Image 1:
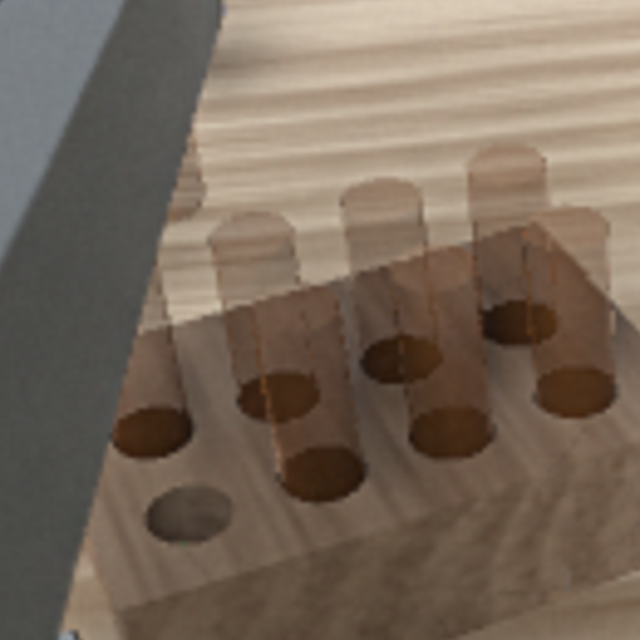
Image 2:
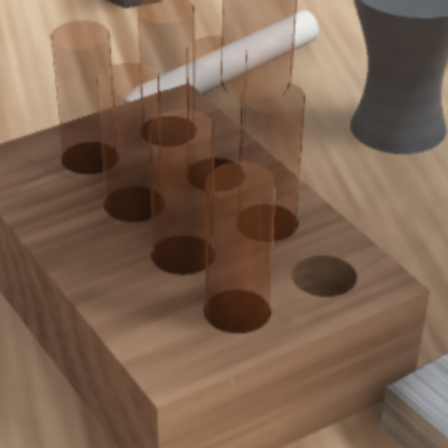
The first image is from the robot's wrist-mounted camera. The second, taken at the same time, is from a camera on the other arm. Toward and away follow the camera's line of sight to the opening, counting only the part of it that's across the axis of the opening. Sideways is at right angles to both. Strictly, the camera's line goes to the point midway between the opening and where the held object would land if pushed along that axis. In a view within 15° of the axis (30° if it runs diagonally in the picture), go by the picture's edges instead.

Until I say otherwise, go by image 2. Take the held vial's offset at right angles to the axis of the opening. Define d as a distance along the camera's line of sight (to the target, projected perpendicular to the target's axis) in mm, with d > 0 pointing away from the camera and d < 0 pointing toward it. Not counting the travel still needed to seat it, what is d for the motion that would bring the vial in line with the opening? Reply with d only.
1.5
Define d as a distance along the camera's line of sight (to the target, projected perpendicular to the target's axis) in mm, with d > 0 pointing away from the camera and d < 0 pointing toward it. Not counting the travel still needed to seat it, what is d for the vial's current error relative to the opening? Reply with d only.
-1.5
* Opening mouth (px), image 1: [189, 514]
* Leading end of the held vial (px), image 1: [161, 204]
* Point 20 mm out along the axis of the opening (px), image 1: [154, 366]
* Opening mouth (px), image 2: [324, 275]
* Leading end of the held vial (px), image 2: [255, 86]
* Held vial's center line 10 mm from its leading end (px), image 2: [259, 14]
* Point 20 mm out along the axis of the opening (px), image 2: [334, 162]
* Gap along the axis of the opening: 32.1 mm
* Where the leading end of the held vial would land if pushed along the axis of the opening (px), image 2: [248, 278]
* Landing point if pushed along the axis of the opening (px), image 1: [211, 447]
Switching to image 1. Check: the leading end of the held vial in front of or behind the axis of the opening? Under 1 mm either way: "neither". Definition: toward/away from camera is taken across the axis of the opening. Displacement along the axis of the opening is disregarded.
Behind
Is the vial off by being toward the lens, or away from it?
Away from the lens, 10.5 mm.
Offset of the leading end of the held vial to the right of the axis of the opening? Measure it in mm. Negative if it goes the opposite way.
4.0
